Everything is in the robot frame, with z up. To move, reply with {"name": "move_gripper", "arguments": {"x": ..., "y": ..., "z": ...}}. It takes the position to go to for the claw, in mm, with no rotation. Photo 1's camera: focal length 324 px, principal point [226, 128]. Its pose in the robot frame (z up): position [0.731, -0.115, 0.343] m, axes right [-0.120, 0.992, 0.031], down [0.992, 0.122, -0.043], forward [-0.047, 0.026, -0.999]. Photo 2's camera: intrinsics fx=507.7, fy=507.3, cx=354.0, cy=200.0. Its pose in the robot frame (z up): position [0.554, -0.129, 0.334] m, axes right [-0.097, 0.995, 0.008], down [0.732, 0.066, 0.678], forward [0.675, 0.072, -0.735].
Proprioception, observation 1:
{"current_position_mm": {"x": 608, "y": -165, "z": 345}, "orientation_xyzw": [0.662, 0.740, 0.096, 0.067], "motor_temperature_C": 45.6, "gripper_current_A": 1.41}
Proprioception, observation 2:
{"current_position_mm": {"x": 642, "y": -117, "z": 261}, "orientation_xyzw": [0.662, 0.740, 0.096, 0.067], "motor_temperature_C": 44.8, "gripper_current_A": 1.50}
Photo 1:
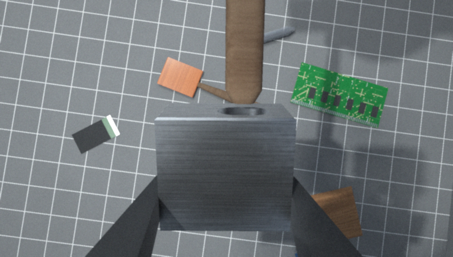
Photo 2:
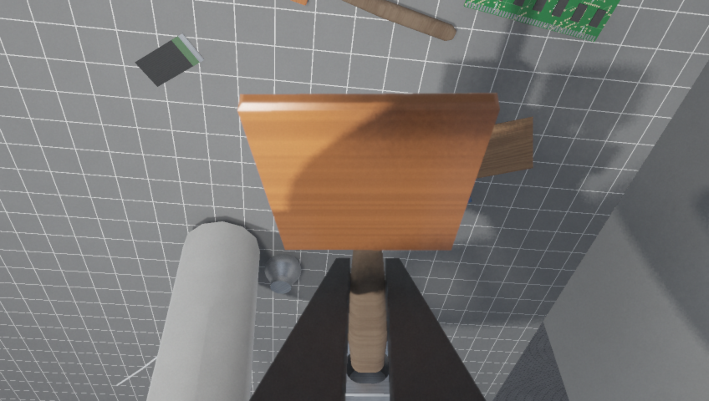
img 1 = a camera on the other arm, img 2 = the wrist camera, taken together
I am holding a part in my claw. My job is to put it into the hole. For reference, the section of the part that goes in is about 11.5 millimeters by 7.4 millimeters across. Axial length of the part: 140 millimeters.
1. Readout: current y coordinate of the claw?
-117
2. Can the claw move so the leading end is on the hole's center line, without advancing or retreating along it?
{"name": "move_gripper", "arguments": {"x": 642, "y": -117, "z": 261}}
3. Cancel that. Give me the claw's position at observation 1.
{"x": 608, "y": -165, "z": 345}
